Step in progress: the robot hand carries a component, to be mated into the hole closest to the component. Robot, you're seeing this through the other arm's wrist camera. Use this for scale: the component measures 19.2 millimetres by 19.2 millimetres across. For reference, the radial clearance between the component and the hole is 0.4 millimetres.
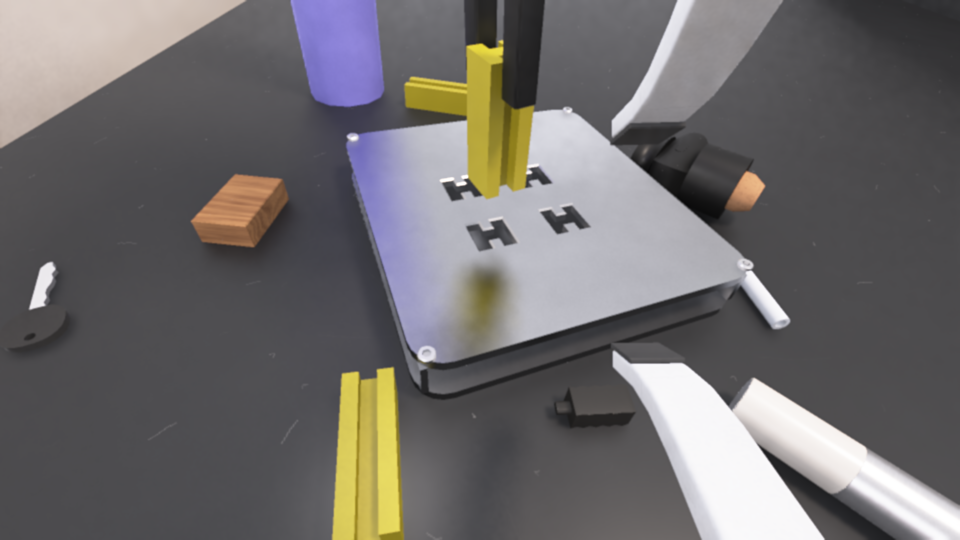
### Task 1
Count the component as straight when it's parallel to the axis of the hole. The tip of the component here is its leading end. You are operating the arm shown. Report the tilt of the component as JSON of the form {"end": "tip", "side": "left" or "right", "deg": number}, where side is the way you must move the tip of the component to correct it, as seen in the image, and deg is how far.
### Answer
{"end": "tip", "side": "left", "deg": 2.0}
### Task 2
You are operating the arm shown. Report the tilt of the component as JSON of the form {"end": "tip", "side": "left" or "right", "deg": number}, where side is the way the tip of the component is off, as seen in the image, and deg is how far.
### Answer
{"end": "tip", "side": "right", "deg": 2.0}
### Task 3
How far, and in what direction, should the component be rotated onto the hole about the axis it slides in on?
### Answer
5.6 degrees clockwise
